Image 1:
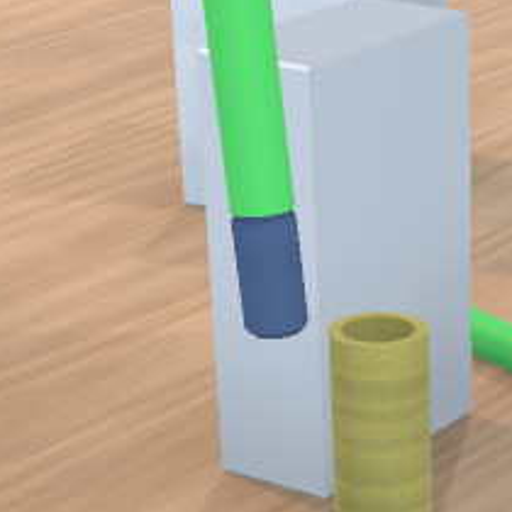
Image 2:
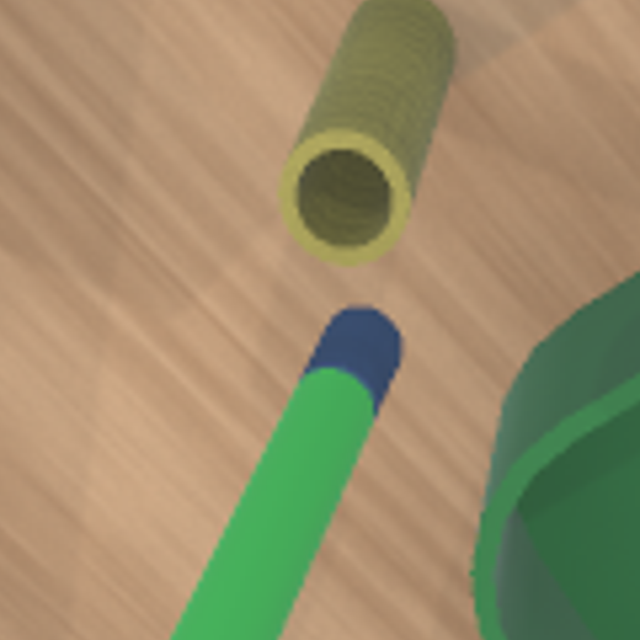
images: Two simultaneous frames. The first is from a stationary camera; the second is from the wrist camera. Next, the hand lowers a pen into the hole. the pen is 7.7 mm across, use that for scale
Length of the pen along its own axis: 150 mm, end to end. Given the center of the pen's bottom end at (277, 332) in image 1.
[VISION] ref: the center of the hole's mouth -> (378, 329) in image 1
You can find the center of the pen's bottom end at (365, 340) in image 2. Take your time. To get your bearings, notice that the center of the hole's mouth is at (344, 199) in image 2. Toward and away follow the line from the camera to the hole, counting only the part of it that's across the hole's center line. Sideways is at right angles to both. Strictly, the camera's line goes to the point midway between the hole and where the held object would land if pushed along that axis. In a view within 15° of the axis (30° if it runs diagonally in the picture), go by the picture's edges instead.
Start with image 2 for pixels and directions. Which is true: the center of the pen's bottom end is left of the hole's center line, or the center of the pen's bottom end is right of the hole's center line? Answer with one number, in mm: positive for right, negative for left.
+6.1
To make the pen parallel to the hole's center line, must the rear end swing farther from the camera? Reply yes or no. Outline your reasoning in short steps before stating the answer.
If it were straight, the pen would be seen about 21° from end-on
It's seen about 26° from end-on
Its rear end leans 26 - 21 = 5° farther from the camera, so its leading end points closer to the camera
Answer: no
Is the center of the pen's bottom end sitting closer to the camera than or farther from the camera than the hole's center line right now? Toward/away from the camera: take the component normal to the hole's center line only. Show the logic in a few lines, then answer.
Image 2: leading end at (365, 340), hole at (344, 199)
Image 1: leading end at (277, 332), hole at (378, 329)
Let g be the gap along the axis, d the offset away from image 2's camera, and s the offset to the right in image 2
s ≈ 6.1 mm
In image 2 it looks 10.9 mm out along the axis: 0.32 g + 0.95 d - 0.04 s = 10.9
In image 1 it looks -0.1 mm out along the axis: 0.94 g + 0.06 d - 0.35 s = -0.1
Solving: g = 1.4 mm, d = 11.2 mm
Answer: farther
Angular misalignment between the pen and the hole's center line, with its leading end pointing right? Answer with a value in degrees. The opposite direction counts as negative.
+3
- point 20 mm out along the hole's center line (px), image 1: (374, 169)
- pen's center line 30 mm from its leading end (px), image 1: (246, 79)
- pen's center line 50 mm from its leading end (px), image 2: (244, 598)
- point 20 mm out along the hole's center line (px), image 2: (316, 273)
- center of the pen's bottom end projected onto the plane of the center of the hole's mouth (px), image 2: (367, 334)
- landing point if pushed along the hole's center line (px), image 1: (278, 343)
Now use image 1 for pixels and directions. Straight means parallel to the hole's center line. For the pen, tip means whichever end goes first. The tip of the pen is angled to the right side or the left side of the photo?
It is angled to the right side.
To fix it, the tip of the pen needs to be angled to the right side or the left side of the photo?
It needs to be angled to the left side.
